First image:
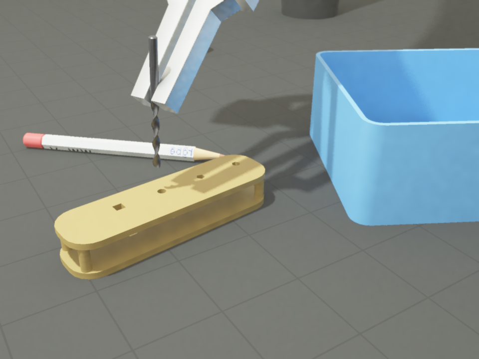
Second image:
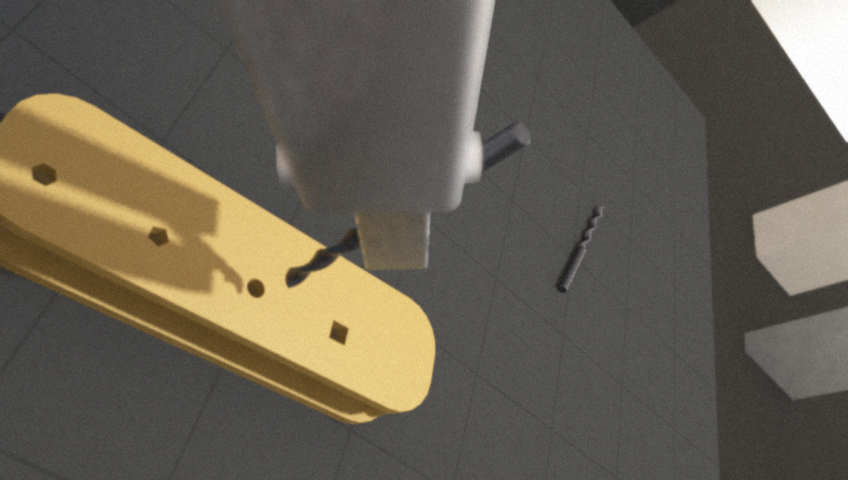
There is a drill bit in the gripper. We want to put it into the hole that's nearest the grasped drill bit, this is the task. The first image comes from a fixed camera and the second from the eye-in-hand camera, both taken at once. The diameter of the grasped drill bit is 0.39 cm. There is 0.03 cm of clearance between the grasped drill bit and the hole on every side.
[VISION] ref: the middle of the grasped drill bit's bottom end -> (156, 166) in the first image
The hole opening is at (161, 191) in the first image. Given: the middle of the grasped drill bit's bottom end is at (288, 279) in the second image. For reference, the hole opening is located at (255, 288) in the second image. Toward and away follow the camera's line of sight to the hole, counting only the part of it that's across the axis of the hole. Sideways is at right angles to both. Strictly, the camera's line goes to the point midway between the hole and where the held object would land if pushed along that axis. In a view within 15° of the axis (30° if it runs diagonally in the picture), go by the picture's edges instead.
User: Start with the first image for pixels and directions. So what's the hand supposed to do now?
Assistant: Tilt the drill bit's tail end 2° left and 2° to the far side, pivoting on its leading end. Move the drill bit 2 mm right and 2 mm to the near side. Then push it straight in.
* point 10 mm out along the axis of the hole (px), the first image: (160, 173)
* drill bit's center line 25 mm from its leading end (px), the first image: (155, 119)
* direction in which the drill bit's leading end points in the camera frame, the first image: [-0.05, 0.86, 0.52]
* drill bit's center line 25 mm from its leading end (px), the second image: (364, 232)
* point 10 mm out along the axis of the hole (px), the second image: (280, 274)
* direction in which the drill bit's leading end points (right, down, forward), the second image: [-0.68, 0.38, 0.63]
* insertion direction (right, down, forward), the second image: [-0.68, 0.34, 0.65]
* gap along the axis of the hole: 13 mm
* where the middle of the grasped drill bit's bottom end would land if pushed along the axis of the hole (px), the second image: (255, 297)
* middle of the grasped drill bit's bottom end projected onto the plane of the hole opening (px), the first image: (158, 189)
